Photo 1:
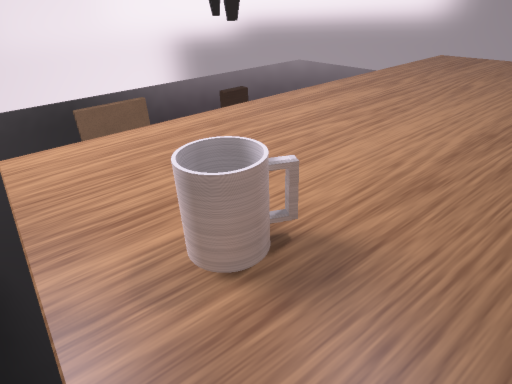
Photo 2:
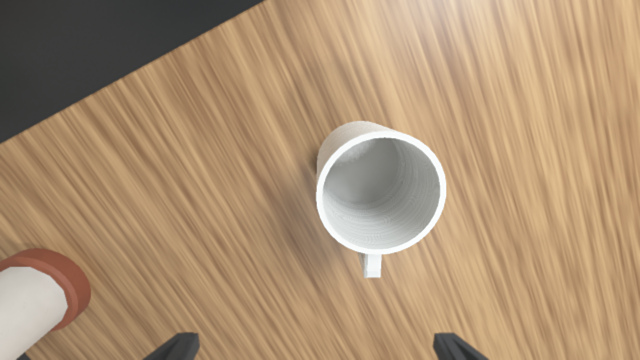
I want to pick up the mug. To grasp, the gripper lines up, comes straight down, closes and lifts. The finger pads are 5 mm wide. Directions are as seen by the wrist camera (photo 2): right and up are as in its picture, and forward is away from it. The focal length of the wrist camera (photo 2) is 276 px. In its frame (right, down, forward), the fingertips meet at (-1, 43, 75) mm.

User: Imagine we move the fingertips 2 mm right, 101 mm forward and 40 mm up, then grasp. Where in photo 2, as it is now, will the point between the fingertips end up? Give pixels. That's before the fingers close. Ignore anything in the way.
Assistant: (322, 184)

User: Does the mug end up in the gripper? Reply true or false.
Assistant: true

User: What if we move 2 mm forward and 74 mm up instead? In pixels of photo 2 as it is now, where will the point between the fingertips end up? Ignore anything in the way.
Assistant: (316, 67)
